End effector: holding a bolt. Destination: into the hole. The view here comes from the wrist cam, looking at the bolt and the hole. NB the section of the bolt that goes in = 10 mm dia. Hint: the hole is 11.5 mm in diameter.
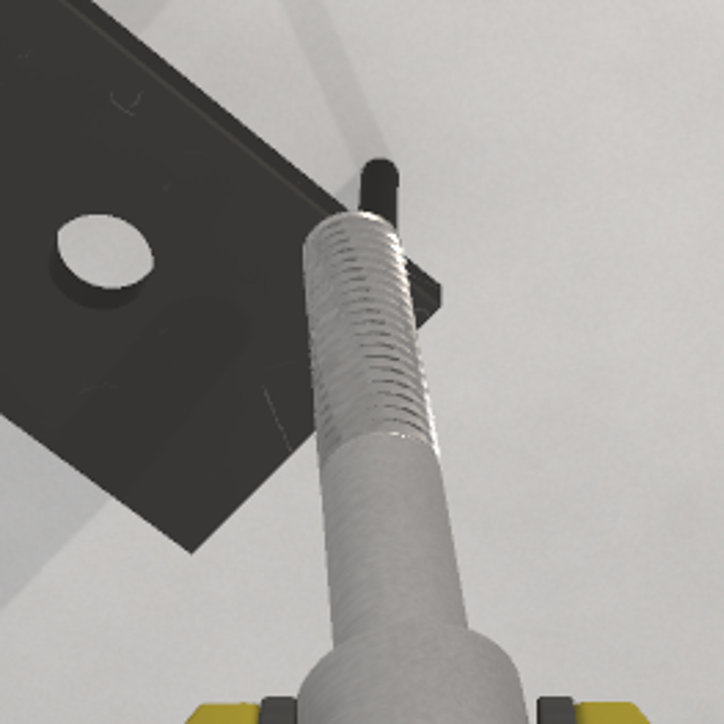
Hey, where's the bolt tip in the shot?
(352, 250)
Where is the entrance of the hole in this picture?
(100, 262)
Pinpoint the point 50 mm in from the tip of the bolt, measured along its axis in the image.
(403, 658)
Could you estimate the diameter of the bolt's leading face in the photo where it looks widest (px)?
98 px
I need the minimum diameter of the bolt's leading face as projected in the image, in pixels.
81 px
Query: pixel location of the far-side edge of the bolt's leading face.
(339, 290)
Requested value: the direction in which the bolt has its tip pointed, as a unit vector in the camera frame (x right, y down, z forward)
[-0.12, -0.45, 0.89]
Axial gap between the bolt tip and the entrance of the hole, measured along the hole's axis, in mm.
17 mm
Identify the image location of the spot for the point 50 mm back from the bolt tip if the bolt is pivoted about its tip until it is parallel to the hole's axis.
(323, 575)
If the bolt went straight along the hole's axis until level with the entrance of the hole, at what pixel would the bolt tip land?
(358, 181)
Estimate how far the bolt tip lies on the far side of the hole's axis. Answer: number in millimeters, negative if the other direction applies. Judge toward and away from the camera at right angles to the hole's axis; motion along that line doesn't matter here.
-17
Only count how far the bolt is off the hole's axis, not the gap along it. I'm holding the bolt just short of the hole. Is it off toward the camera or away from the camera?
It's off toward the camera.
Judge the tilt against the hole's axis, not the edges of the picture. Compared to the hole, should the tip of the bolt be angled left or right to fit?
Right.
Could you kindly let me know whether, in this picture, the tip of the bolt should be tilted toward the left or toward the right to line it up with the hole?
The tip should be tilted toward the right.
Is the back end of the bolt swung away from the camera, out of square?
Yes
